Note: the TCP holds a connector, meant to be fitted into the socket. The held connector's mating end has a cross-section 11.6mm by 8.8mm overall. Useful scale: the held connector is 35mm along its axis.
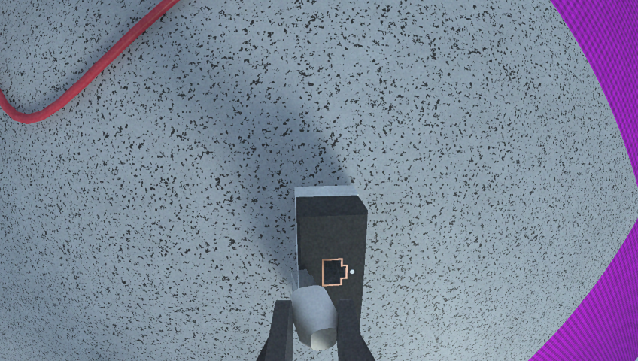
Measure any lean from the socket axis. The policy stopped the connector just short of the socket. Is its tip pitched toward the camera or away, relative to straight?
Its tip is pitched toward the camera.
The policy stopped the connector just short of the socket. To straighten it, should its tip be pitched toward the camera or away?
Its tip should be pitched away from the camera.
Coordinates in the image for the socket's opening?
(332, 272)
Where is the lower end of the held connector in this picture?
(299, 281)
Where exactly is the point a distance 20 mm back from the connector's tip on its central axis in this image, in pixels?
(311, 311)
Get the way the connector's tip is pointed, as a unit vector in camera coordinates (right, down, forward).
[-0.29, -0.30, 0.91]
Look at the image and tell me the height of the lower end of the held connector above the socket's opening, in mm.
2.7
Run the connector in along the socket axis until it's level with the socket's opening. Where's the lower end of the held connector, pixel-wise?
(298, 277)
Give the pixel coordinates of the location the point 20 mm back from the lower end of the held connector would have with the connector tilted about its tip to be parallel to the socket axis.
(300, 310)
